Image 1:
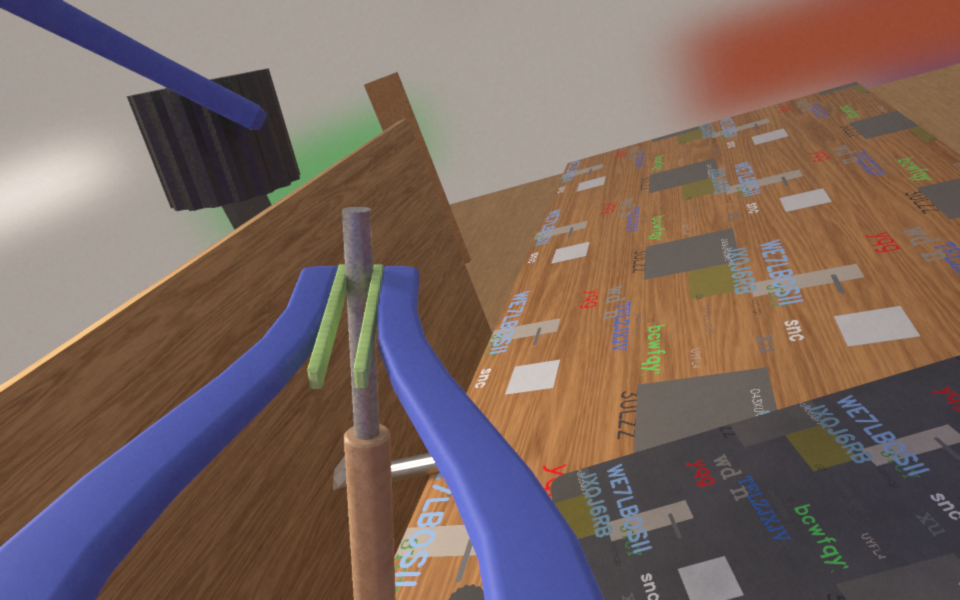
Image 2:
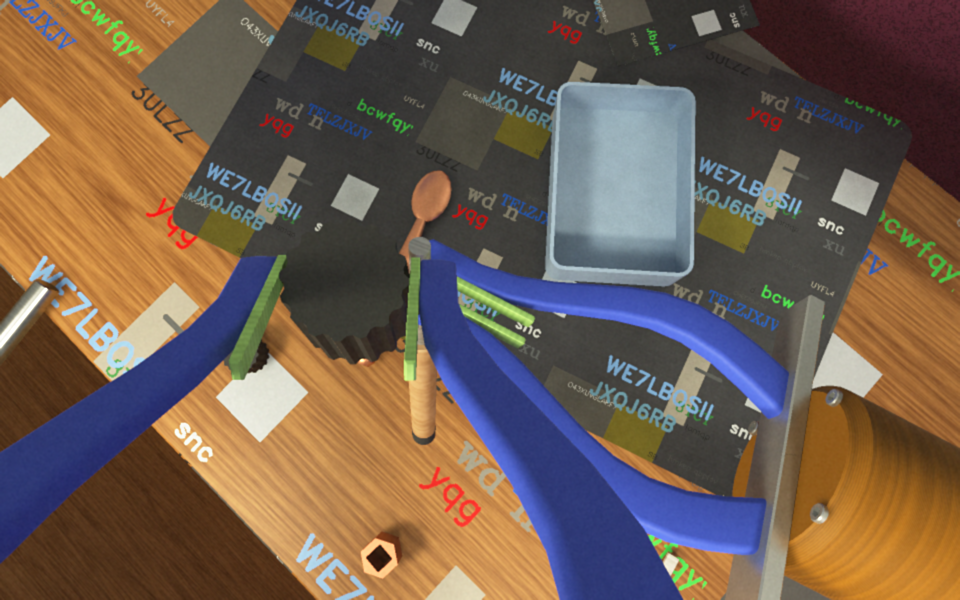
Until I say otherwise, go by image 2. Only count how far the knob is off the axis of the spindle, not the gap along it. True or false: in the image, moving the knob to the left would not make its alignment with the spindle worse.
False

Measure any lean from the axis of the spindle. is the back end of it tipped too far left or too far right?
left

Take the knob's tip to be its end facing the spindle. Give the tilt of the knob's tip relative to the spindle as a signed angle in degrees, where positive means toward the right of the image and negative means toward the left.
+2.7°

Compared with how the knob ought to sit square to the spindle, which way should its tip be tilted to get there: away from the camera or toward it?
Toward it

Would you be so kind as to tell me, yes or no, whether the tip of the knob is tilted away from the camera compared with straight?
Yes

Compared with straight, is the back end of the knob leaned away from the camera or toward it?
Toward the camera

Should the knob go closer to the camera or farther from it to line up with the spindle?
Farther

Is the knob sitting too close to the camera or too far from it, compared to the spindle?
Too close
